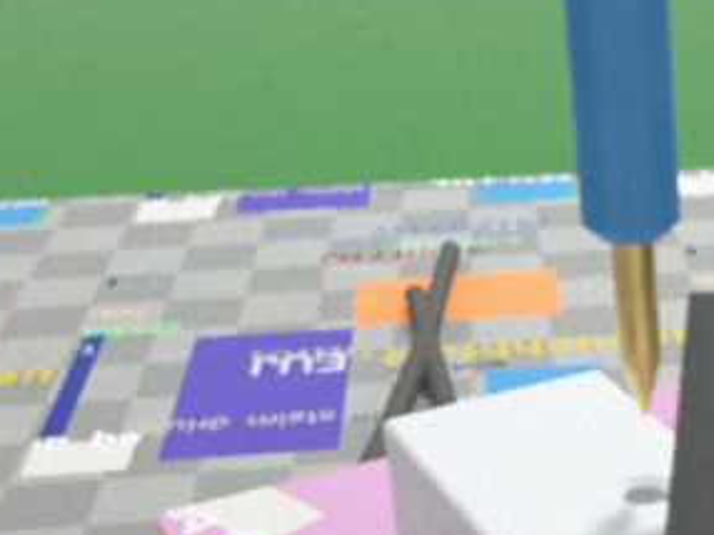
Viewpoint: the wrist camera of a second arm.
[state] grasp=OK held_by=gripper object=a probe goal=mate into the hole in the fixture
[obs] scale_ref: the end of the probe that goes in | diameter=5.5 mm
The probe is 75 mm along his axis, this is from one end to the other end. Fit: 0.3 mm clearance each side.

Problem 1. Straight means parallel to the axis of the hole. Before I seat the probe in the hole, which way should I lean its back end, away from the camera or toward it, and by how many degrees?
Toward the camera, by 2 degrees.
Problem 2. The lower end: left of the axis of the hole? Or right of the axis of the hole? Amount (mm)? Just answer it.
Right, 0.2 mm
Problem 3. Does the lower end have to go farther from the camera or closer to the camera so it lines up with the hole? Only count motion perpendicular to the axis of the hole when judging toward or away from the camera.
Closer
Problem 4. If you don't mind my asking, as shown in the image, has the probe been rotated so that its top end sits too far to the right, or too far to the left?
Its top end sits 2° too far to the left.
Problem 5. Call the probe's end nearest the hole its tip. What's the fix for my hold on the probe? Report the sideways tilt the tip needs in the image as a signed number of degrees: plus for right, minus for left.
-2°
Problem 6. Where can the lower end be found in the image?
[644, 415]
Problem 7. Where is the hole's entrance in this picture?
[645, 489]
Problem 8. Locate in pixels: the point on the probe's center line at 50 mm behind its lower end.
[618, 34]
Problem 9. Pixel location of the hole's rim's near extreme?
[645, 500]
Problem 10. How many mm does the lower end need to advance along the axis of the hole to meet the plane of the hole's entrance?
9.5 mm
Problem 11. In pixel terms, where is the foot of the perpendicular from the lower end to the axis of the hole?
[642, 425]
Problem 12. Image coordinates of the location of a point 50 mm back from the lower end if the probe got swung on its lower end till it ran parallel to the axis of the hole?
[631, 37]
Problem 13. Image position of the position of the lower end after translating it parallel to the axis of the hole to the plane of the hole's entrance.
[646, 478]
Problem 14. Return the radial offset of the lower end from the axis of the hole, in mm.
2.9 mm
